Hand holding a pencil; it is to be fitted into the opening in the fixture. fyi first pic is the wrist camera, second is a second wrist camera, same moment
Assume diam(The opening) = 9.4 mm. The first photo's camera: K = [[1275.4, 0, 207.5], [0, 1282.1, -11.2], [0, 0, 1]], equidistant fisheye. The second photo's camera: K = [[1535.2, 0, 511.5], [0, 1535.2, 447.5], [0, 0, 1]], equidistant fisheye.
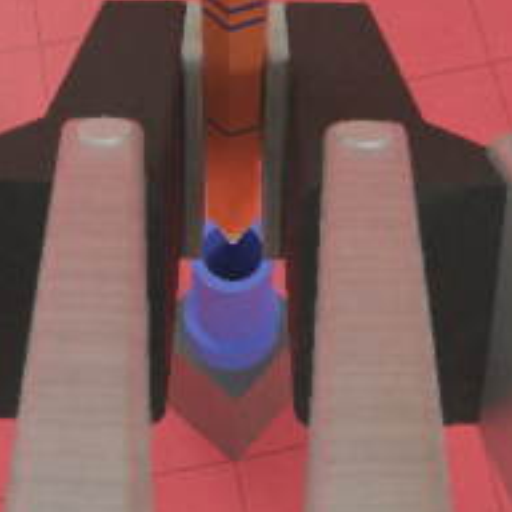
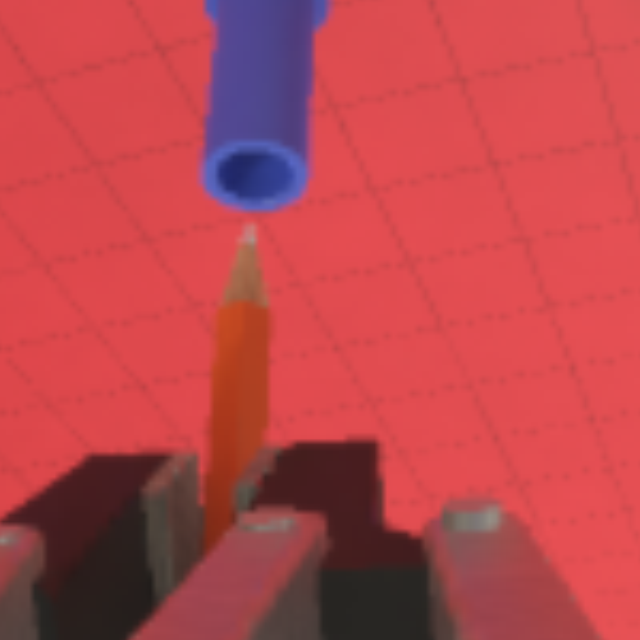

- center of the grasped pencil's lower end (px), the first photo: [232, 242]
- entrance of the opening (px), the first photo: [232, 251]
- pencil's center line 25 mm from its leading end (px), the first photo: [233, 179]
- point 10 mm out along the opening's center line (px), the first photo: [233, 230]
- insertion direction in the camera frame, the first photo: [0.01, 0.50, 0.86]
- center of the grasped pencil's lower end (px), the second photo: [249, 226]
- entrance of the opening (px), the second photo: [254, 176]
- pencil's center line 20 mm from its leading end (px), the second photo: [241, 367]
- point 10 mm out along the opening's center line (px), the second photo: [250, 240]
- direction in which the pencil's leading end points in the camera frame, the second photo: [-0.05, -0.86, 0.51]
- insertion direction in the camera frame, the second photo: [-0.05, -0.86, 0.51]
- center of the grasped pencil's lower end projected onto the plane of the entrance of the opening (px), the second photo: [252, 168]
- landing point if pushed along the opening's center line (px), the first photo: [232, 261]
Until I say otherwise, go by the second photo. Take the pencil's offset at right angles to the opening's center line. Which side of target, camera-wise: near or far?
Near.
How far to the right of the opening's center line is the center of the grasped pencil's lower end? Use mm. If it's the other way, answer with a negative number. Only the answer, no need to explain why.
-0.3
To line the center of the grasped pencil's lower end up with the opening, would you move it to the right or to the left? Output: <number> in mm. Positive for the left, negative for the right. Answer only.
-0.3
